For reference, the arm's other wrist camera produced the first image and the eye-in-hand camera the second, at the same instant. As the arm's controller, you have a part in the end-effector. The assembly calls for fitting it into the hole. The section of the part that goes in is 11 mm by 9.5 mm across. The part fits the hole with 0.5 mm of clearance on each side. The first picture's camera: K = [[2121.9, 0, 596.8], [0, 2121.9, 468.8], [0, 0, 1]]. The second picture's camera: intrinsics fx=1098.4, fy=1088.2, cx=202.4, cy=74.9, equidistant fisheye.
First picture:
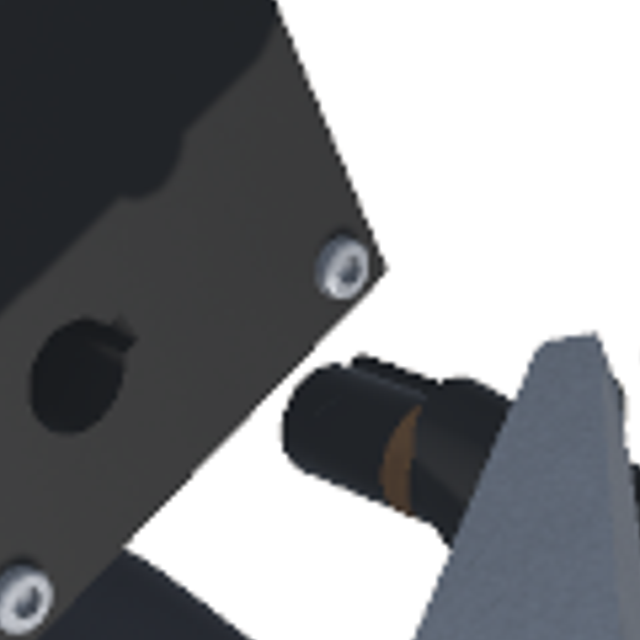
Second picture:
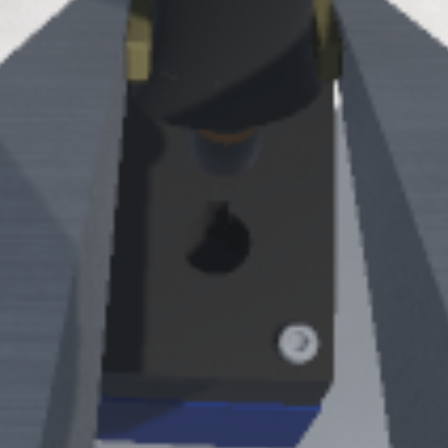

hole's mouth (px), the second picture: [215, 242]

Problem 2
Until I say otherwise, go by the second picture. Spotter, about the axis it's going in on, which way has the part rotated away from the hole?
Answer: Counterclockwise

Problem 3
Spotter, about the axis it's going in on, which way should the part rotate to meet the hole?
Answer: Clockwise

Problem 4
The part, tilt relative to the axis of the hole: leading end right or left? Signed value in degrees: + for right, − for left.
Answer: 0
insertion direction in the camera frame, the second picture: [-0.01, 0.46, 0.89]
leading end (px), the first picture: [319, 417]
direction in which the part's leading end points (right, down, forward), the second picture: [-0.01, 0.46, 0.89]

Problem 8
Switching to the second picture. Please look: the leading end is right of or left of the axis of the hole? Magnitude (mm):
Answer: right, 0.2 mm
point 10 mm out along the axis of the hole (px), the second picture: [217, 220]
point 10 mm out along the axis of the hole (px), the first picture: [154, 409]
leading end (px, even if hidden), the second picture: [223, 145]

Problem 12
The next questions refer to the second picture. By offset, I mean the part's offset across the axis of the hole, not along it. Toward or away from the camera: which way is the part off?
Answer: Away from the camera

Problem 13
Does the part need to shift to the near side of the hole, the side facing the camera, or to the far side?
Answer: near
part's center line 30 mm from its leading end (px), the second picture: [231, 35]
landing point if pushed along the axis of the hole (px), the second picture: [219, 209]
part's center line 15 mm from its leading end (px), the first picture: [457, 471]
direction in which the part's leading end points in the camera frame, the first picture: [-0.79, -0.30, 0.54]
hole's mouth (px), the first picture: [77, 376]
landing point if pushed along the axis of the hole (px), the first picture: [121, 338]
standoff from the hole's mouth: 24.5 mm

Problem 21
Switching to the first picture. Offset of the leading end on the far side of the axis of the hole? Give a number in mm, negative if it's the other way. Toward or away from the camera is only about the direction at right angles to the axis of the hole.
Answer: 3.0

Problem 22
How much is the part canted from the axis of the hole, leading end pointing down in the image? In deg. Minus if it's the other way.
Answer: 0
